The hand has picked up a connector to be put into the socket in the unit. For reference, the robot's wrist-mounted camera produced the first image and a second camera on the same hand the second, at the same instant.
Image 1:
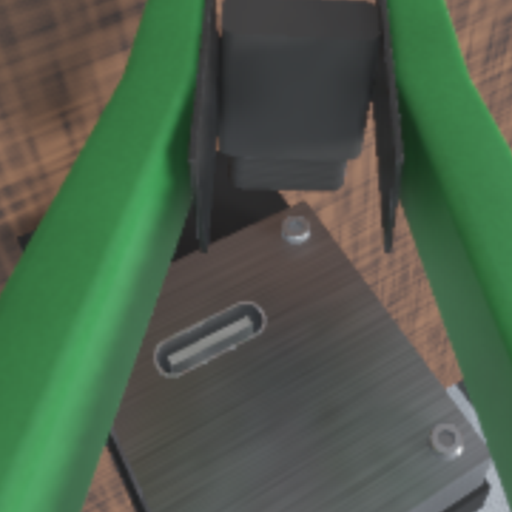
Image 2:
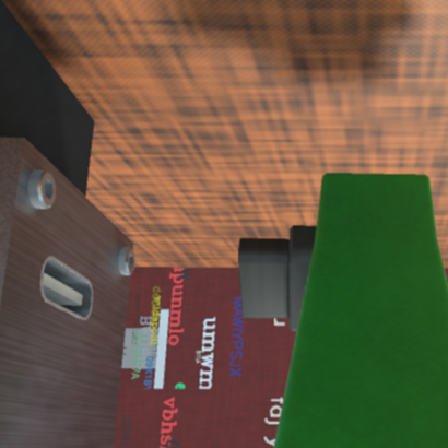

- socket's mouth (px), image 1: (210, 337)
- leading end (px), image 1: (286, 177)
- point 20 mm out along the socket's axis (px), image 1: (204, 274)
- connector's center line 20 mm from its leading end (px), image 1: (294, 90)
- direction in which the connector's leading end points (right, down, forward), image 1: [-0.07, 0.75, 0.65]
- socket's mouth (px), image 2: (69, 290)
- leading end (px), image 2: (241, 279)
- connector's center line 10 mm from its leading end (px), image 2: (292, 279)
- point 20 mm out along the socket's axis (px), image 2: (192, 291)
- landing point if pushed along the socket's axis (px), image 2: (112, 277)
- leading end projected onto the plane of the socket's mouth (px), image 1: (284, 261)
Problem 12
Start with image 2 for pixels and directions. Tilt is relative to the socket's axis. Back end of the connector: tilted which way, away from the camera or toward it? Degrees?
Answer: Away from the camera, 4°
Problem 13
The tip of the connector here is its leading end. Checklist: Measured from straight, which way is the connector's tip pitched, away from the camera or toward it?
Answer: The tip is pitched 4° toward the camera.
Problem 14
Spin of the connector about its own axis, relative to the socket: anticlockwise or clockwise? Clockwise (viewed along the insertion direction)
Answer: clockwise
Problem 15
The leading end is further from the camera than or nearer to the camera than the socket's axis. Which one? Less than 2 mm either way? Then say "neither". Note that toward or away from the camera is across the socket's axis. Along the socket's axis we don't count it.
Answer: further
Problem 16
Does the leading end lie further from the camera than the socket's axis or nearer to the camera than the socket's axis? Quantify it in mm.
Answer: further, 20.0 mm
